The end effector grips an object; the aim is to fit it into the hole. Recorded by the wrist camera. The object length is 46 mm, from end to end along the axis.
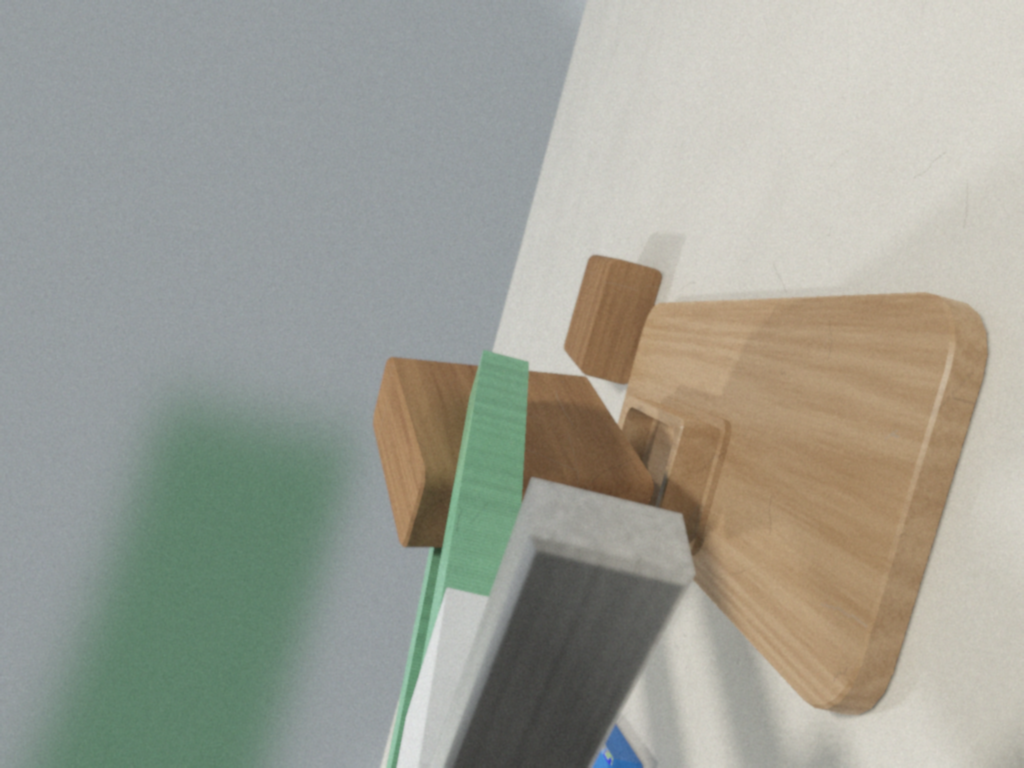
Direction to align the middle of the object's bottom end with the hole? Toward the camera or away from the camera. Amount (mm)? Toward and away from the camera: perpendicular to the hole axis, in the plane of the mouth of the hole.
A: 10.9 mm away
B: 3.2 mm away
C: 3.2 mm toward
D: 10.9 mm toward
A
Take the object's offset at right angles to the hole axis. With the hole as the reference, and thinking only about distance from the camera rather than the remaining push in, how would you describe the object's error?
Closer to the camera than the target
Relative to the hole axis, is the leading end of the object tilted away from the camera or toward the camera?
Away
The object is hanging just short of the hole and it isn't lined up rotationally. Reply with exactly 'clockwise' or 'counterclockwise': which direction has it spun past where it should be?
clockwise
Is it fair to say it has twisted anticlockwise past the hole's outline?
No
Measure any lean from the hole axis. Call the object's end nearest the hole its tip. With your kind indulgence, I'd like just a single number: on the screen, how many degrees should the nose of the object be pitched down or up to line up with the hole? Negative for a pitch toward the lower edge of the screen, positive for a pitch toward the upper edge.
-9°
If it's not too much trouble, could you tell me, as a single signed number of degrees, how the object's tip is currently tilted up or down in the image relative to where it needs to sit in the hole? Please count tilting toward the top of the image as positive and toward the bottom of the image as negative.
+9°
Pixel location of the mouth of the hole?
(638, 457)
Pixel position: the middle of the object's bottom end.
(603, 456)
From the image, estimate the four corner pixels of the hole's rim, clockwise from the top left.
(628, 404), (676, 429), (650, 523), (608, 479)
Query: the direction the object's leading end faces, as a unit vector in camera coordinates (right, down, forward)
[0.92, 0.08, 0.38]
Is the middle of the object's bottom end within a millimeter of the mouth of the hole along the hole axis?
No
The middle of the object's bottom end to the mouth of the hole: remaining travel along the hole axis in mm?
10.6 mm
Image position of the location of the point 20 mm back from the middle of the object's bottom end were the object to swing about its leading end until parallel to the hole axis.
(513, 434)
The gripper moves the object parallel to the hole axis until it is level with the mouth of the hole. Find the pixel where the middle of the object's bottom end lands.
(650, 468)
